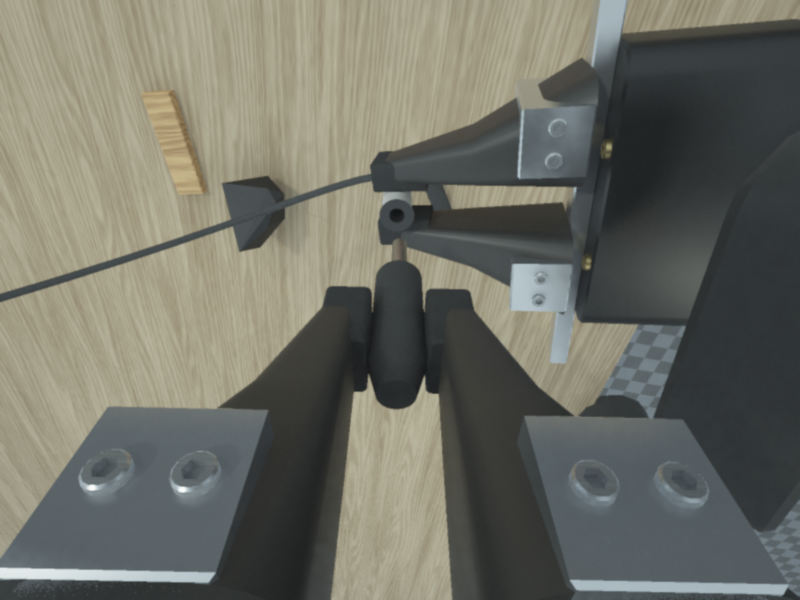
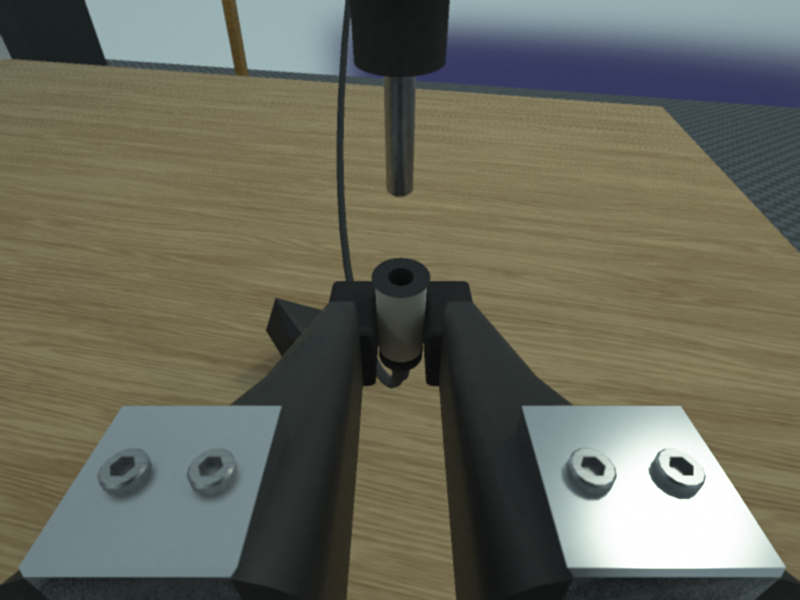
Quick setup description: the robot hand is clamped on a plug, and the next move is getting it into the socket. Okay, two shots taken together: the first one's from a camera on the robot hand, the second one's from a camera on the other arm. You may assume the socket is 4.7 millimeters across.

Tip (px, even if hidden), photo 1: (399, 244)
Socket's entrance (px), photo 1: (396, 215)
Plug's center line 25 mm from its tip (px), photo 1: (398, 297)
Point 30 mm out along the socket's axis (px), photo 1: (394, 266)
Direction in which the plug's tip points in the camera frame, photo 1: [0.01, -0.58, 0.82]
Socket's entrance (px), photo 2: (400, 276)
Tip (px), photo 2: (399, 192)
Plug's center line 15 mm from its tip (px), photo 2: (399, 86)
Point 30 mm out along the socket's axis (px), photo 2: (401, 107)
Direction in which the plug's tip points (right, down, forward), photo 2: [0.00, 0.70, 0.71]
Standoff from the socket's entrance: 18.0 mm
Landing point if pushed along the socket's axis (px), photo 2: (399, 280)
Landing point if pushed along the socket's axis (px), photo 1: (400, 215)
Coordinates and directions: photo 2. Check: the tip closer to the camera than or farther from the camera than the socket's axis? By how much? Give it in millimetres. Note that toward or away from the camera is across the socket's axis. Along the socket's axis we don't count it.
1.0 mm closer
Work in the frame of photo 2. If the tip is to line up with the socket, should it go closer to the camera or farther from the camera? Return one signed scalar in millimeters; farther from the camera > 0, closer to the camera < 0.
1.0
